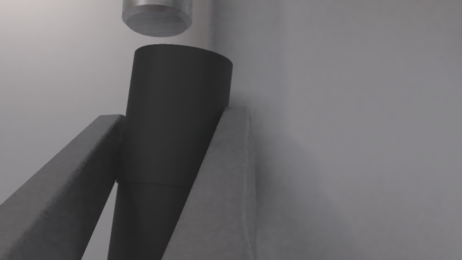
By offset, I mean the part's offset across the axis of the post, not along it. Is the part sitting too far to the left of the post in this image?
No

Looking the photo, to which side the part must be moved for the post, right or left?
Left

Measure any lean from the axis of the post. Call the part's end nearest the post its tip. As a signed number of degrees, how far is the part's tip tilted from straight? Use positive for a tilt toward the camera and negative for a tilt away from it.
+8.1°

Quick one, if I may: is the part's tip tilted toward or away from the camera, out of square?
Toward

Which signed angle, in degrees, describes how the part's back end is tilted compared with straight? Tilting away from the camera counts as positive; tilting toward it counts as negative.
+8.1°

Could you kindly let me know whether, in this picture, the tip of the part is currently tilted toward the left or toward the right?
The tip is tilted toward the right.

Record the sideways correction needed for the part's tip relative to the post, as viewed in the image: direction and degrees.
Left, 4.8°

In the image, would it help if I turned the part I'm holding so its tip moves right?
No
